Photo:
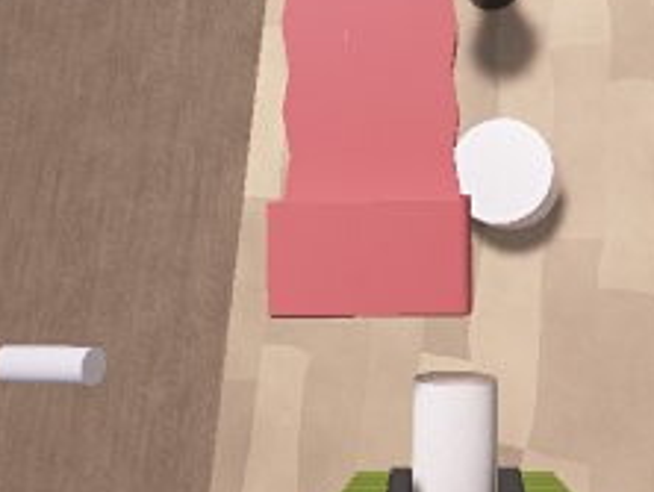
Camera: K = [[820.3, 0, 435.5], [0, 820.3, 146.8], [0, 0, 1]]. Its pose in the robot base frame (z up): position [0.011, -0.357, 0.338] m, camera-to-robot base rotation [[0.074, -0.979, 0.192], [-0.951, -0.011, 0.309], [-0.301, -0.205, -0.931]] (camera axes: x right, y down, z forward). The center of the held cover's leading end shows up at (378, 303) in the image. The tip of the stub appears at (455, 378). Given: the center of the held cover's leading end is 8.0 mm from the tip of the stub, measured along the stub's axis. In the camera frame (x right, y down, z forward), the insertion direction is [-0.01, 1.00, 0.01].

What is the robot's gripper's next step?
Tilt the held cover's rear end 2 deg towards the camera, pivoting on its leading end. Move the held cover 9 mm right and 1 mm towards the camera. Then slide it straight on.
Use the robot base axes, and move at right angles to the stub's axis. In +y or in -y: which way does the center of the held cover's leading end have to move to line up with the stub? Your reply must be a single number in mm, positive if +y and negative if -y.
-8
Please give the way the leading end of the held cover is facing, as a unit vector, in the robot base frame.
[-0.98, -0.04, -0.18]
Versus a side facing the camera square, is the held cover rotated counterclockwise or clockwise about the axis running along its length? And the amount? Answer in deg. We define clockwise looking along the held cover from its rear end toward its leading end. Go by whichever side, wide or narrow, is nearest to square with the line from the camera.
7 deg clockwise
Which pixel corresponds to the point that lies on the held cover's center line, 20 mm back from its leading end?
(375, 121)
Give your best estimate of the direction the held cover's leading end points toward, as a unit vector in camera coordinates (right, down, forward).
[0.02, 1.00, -0.03]
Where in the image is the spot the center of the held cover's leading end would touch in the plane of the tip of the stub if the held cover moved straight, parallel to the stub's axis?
(377, 375)
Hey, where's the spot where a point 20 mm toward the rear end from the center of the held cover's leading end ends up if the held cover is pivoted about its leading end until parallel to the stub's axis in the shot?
(379, 121)
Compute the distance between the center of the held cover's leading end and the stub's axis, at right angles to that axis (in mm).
9
